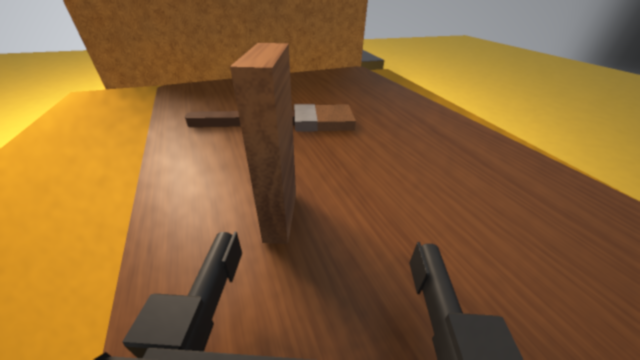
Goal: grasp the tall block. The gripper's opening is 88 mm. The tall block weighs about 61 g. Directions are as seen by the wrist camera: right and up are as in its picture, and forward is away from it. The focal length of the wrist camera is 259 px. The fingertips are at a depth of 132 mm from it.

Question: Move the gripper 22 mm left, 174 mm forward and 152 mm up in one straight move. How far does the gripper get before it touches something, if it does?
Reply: About 82 mm

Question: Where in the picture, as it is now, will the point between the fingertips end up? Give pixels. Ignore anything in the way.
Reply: [303, 80]

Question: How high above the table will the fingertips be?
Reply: 48 mm

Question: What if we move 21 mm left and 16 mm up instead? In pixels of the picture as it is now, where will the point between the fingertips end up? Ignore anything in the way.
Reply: [283, 216]

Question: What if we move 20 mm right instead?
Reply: [364, 247]

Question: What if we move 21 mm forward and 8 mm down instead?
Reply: [324, 251]

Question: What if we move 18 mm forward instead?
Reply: [324, 239]
